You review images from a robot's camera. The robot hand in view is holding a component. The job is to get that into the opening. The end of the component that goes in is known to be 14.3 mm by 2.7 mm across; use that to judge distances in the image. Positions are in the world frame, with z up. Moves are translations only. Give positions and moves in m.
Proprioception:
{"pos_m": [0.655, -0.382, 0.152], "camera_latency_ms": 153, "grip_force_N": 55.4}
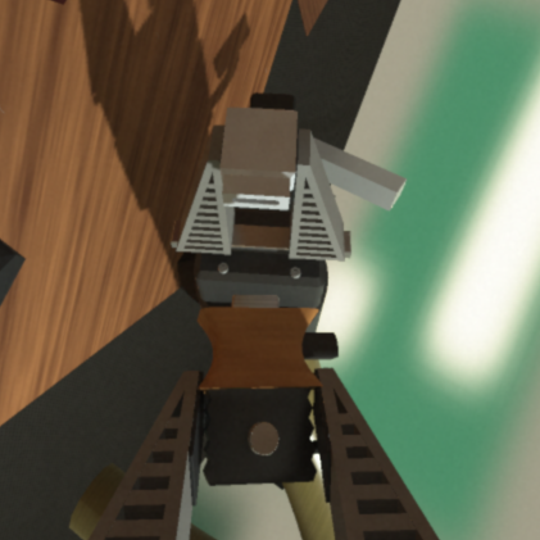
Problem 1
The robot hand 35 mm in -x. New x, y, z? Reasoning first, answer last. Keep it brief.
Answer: Now at [0.655, -0.382, 0.152]
Move by [-0.035, 0.000, 0.000]
x: 0.655 - 0.035 = 0.620
y: -0.382 + 0.000 = -0.382
z: 0.152 + 0.000 = 0.152
Final answer: [0.620, -0.382, 0.152]
